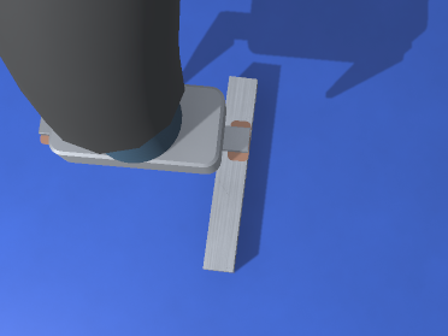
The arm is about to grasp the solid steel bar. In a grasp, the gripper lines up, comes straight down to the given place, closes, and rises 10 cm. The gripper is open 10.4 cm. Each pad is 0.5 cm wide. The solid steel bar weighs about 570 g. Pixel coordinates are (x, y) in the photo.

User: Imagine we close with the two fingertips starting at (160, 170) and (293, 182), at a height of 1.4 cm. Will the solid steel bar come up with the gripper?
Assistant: Yes
